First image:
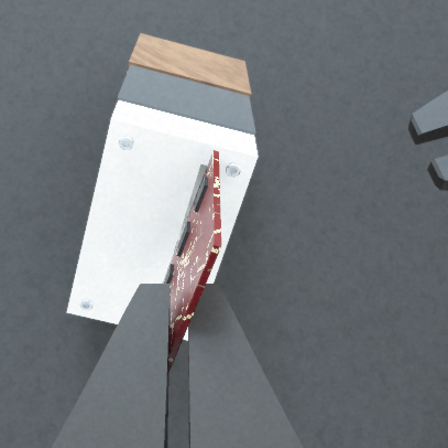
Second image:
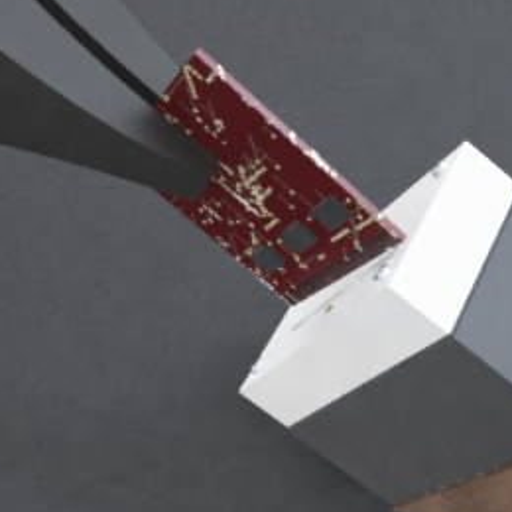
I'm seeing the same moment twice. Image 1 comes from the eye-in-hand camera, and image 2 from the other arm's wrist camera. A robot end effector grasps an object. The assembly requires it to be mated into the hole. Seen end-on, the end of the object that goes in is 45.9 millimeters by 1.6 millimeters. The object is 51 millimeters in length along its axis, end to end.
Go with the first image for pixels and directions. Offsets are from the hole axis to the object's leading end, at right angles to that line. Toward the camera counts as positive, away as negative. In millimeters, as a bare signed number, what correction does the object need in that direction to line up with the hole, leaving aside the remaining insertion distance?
-6.5
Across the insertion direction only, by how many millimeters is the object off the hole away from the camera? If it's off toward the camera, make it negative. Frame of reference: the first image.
-6.5 mm
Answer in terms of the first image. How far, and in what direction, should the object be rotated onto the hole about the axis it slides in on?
4 degrees counterclockwise
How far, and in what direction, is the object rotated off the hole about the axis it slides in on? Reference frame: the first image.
4 degrees clockwise
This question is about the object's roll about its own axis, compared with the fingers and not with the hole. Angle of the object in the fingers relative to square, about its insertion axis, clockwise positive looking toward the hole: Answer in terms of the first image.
+19°
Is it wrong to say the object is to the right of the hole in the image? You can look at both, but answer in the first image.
No
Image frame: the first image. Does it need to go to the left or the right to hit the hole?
left
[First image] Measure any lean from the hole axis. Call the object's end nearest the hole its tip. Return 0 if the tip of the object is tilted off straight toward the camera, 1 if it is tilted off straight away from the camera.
1
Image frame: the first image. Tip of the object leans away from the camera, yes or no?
Yes
